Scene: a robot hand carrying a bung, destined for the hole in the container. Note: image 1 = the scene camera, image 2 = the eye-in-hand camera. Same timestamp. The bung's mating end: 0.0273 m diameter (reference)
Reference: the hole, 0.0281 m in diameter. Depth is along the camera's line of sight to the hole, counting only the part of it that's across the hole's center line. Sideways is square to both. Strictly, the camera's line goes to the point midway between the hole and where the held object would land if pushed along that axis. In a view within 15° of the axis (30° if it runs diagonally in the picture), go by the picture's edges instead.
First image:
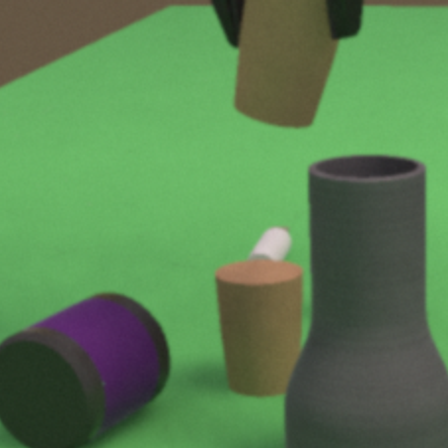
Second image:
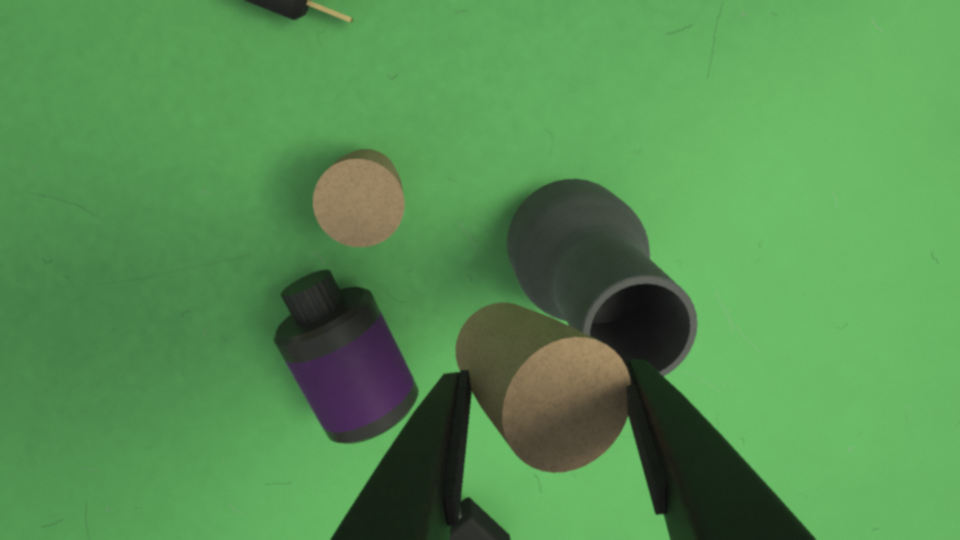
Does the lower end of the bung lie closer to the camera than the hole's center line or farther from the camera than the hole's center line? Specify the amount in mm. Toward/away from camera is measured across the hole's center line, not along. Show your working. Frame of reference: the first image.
The first image: leading end at (273, 113), hole at (367, 166)
The second image: leading end at (499, 346), hole at (640, 332)
Let g be the gap along the axis, d the offset away from the first image's camera, and s the offset to the right in the first image
s ≈ -25.8 mm
In the first image it looks 15.4 mm out along the axis: 0.98 g + 0.21 d + 0.01 s = 15.4
In the second image it looks -17.9 mm out along the axis: 0.5 g - 0.86 d - 0.14 s = -17.9
Solving: g = 9.4 mm, d = 30.5 mm
So: farther, 30.5 mm

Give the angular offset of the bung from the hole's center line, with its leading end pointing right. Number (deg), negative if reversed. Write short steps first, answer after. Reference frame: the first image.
Leading end at (273, 113)
30 mm back along its center line: (295, 10)
If it were straight, that would be at (269, 5)
The difference has a component of 25.9 px right
At about 3.58 px/mm, that's 25.9 / 3.58 = 7.2 mm
Its back end leans asin(7.2 / 30) = 14° that way, so its leading end points left
So: -14

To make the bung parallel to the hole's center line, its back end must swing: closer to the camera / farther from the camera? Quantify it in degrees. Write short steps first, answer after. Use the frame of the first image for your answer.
If it were straight, the bung would be seen about 80° from end-on
It's seen about 73° from end-on
Its back end leans 80 - 73 = 7° closer to the camera, so its leading end points farther from the camera
So: farther, 7°

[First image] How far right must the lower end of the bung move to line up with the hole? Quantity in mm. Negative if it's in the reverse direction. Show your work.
Leading end at (273, 113), hole at (367, 166)
Gap along the axis ≈ 9.4 mm
Pushed straight in, it lands at (274, 145)
Its miss has a component of 91.7 px left
Scale that way ≈ 3.55 px/mm
Offset = 91.7 / 3.55 = 25.8 mm
So: 25.8

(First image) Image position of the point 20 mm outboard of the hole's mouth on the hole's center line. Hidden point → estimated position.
(365, 92)

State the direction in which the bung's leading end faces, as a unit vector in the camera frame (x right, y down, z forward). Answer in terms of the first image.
[-0.23, 0.86, 0.46]

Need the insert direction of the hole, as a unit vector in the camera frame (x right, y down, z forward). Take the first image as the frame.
[0.01, 0.92, 0.38]

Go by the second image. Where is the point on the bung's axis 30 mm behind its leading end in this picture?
(549, 389)

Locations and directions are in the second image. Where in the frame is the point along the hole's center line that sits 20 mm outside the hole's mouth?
(665, 364)

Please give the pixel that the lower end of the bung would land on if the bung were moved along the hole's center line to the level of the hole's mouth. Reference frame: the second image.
(494, 332)

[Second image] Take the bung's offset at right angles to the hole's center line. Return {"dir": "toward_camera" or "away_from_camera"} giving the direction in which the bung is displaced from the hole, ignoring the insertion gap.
{"dir": "toward_camera"}
